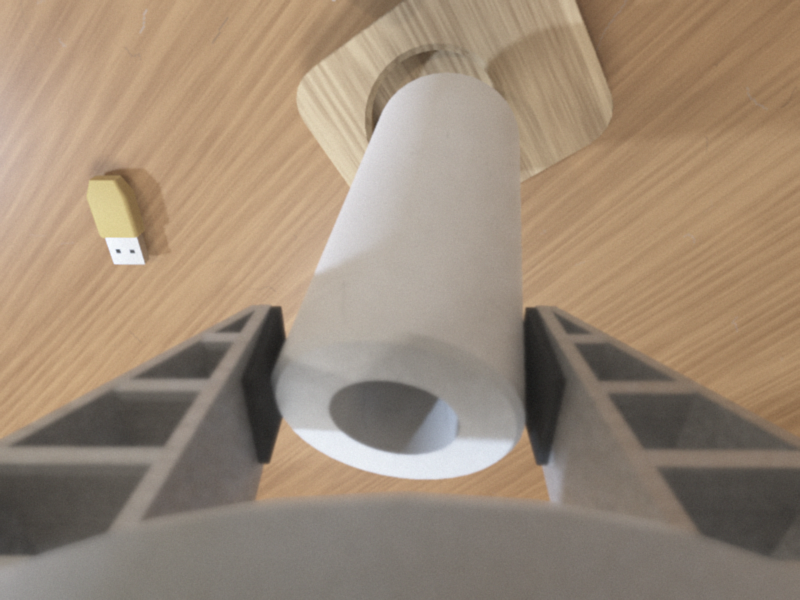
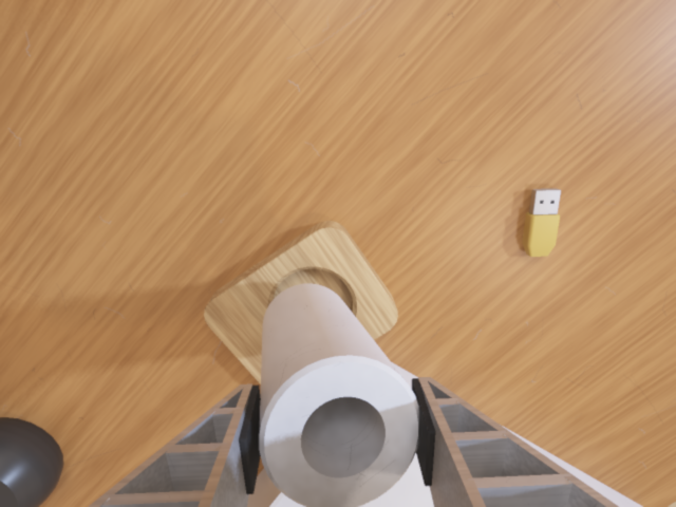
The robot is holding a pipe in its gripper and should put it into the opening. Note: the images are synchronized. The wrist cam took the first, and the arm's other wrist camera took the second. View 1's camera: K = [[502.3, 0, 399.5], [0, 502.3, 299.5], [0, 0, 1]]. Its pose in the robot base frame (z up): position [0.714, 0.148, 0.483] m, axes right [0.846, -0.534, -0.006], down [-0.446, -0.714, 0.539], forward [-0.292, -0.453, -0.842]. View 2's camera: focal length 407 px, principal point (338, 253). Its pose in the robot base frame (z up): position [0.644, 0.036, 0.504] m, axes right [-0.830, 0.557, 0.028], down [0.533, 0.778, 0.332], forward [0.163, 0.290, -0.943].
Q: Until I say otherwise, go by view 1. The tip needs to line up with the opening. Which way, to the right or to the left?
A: left
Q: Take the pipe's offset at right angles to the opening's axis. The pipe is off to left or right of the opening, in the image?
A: Right
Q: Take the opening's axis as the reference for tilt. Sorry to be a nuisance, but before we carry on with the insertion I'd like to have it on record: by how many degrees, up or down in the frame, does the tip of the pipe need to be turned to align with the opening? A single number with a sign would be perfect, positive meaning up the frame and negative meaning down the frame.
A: -12°
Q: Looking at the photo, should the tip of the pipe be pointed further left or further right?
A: It should be pointed further left.
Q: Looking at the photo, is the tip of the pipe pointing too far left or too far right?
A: It's pointing too far right.
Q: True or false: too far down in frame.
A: True
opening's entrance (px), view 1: (436, 123)
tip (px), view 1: (446, 145)
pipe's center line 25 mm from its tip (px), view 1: (437, 194)
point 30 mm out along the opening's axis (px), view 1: (442, 150)
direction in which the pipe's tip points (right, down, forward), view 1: [0.16, -0.69, 0.70]
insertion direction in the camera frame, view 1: [0.01, -0.54, 0.84]
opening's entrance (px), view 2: (312, 308)
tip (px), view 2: (307, 326)
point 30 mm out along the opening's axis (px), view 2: (310, 339)
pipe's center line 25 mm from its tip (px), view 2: (313, 345)
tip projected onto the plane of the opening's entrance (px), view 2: (308, 305)
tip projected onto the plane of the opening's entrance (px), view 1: (441, 127)
